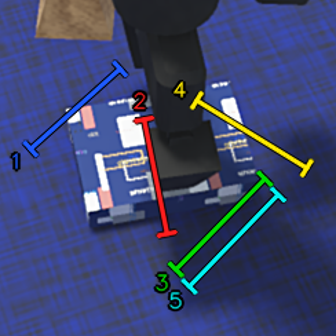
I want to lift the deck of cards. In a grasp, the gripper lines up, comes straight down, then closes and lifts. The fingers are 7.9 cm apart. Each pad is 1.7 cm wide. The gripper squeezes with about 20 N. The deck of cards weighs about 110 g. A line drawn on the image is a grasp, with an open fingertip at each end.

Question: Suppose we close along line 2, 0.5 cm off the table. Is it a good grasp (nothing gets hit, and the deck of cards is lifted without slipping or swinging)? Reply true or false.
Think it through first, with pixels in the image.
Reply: Open fingertips: [144, 119] and [167, 233]
Way in: a finger hits the deck of cards at [133, 108].
Answer: false
